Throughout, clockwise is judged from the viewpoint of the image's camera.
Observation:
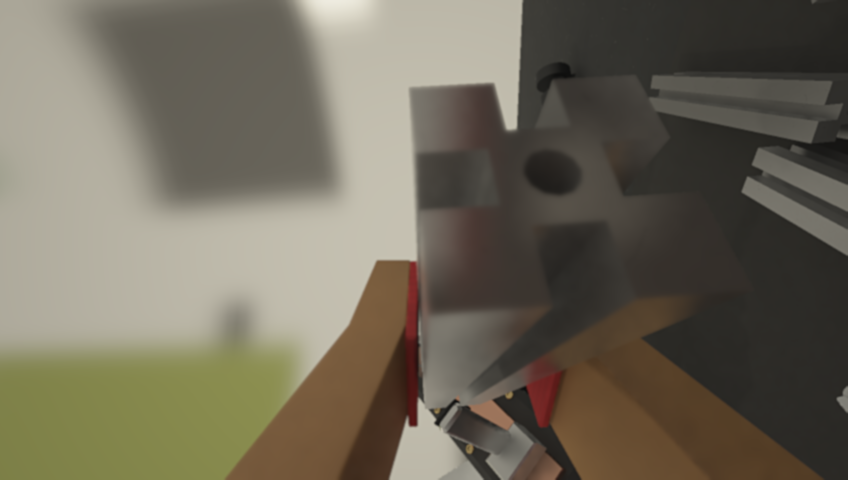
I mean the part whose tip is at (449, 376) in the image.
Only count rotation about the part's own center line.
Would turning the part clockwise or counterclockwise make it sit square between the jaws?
Clockwise
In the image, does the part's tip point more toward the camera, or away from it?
Away
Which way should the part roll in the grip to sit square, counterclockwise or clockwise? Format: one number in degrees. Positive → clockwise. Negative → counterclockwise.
+5
